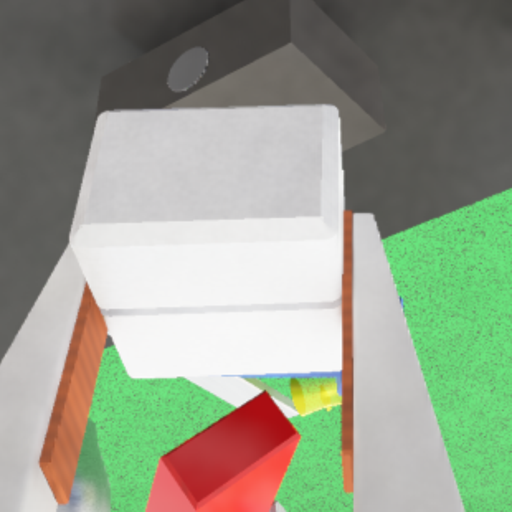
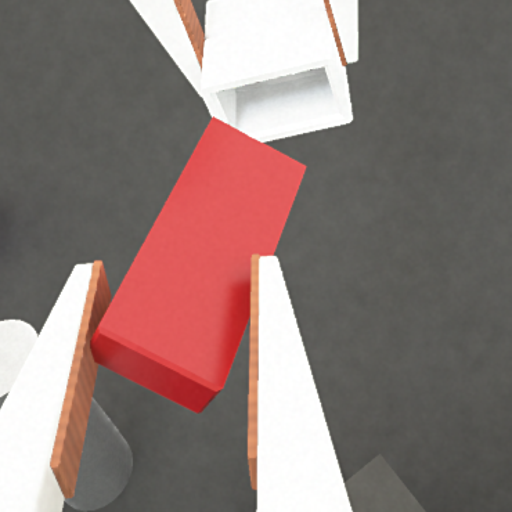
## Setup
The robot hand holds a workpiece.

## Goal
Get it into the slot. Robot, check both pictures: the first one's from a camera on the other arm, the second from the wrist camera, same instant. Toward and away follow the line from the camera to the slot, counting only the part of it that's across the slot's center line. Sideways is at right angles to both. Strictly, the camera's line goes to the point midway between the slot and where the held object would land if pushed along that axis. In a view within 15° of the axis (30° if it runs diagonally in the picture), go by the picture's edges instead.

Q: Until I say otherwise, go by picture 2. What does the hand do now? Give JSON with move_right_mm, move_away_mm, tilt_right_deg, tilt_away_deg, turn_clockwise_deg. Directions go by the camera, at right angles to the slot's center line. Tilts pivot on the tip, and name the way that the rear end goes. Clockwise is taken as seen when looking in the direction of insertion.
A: {"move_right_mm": 5.2, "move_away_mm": 8.1, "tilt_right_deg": 18, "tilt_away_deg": 3, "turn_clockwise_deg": -40}
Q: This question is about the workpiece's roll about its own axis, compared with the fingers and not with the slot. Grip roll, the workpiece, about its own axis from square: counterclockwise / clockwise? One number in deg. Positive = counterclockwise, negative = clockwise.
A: -27
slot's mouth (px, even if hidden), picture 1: (242, 307)
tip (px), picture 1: (233, 444)
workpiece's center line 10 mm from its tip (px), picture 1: (220, 479)
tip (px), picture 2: (251, 154)
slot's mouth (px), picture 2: (278, 105)
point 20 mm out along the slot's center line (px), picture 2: (281, 180)
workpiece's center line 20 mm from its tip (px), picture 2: (212, 239)
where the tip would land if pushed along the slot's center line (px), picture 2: (251, 75)
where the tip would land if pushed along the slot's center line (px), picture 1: (213, 377)
